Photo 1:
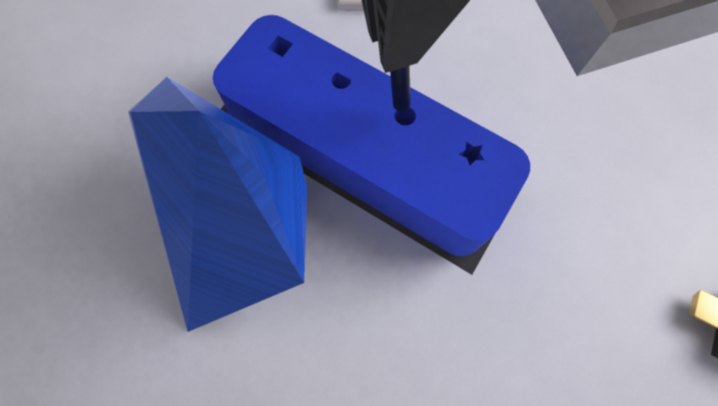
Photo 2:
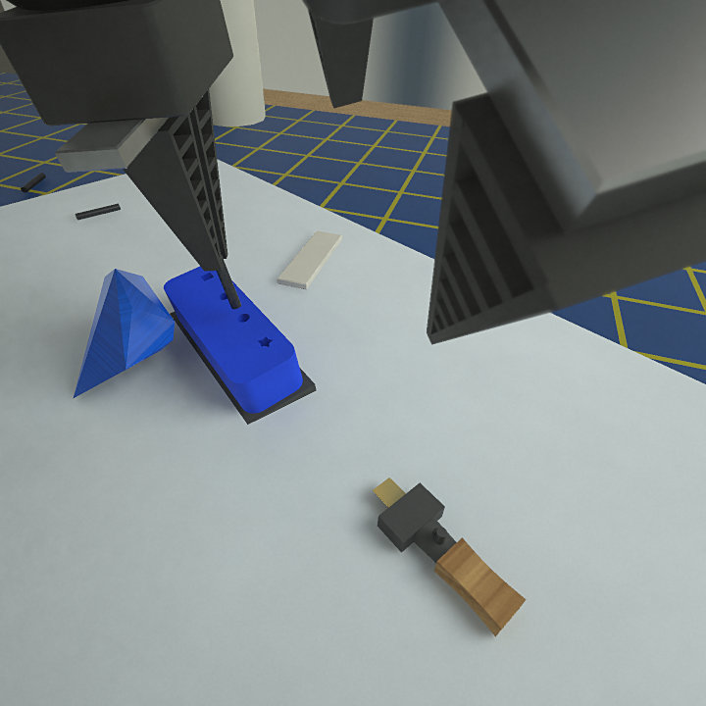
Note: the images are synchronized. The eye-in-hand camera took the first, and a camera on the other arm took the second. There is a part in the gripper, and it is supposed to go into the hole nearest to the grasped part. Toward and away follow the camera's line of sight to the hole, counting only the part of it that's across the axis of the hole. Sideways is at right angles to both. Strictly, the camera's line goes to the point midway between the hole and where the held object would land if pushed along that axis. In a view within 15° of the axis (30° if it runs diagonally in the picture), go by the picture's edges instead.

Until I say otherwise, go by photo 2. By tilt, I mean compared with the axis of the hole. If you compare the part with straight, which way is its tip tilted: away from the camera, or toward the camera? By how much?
Toward the camera, 8 degrees

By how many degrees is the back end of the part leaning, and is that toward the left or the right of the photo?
2°, toward the left.

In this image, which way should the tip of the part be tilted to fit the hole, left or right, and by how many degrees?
Left, 2 degrees

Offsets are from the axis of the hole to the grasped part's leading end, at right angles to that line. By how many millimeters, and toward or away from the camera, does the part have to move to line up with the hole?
1 mm toward the camera.

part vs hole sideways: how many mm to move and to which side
1 mm, right

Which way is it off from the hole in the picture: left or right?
Left

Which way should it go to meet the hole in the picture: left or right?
Right
